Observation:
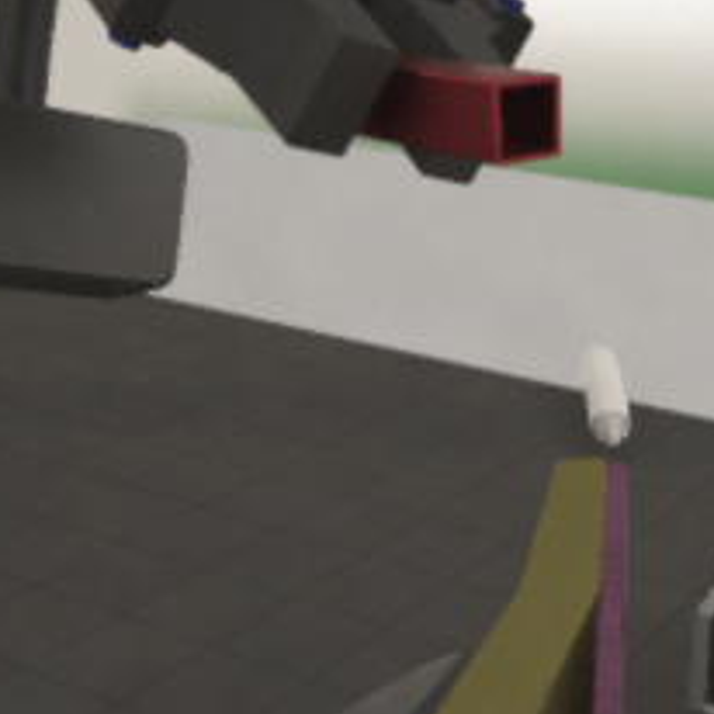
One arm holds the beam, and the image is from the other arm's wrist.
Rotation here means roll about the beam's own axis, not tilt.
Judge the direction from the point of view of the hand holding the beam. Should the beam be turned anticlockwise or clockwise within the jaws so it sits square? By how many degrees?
18.1° anticlockwise
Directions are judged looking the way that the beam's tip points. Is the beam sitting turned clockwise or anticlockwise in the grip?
Clockwise
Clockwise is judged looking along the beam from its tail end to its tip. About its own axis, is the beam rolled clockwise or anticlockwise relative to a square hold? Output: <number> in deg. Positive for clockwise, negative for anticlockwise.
+18.1
